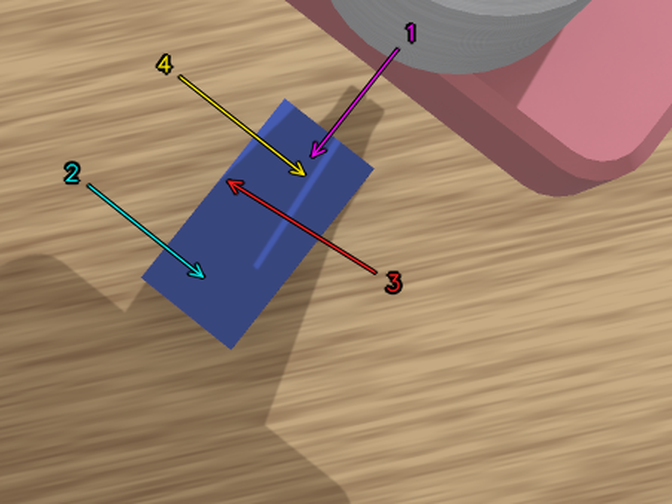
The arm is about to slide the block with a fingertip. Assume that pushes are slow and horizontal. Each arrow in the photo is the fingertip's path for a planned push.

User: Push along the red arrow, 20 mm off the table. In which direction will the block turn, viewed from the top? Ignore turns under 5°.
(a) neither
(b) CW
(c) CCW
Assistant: c
